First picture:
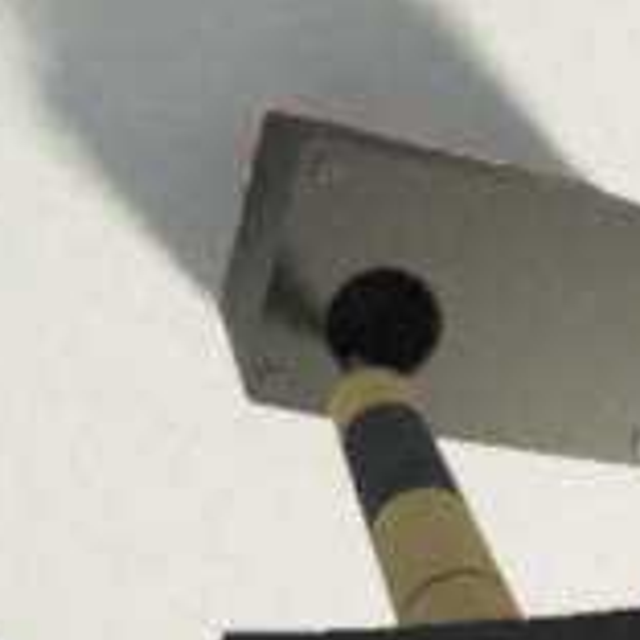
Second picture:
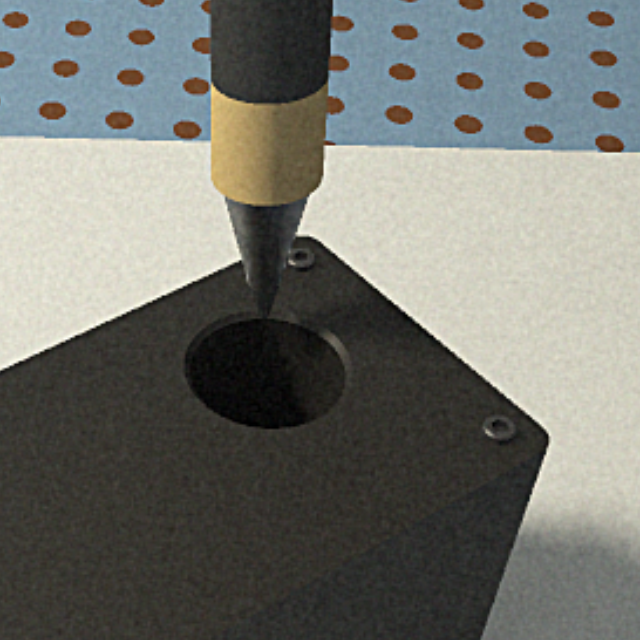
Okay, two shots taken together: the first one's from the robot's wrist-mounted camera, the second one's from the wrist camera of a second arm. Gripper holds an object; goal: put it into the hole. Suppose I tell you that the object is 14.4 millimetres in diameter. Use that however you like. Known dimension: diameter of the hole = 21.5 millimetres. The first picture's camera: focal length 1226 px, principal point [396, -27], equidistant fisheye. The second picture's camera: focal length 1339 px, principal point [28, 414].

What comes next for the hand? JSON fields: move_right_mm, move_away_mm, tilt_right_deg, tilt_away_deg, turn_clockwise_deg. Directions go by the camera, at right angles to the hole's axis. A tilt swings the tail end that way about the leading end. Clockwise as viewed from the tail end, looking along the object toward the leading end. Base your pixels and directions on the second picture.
{"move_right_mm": 1.4, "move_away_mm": -8.2, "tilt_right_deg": 3, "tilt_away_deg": -5, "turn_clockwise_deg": 0}
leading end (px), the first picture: [353, 358]
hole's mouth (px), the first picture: [382, 325]
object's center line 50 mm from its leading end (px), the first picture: [400, 476]
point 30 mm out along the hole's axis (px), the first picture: [418, 368]
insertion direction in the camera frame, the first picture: [-0.21, 0.04, 0.98]
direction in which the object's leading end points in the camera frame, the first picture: [-0.17, -0.06, 0.98]
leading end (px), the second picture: [263, 316]
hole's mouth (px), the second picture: [267, 367]
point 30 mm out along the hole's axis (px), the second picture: [286, 194]
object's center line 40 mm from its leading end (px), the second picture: [269, 57]
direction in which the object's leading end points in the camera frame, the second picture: [0.10, 0.74, 0.67]
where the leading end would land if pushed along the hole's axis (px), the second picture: [262, 325]
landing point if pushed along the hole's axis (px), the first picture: [351, 355]
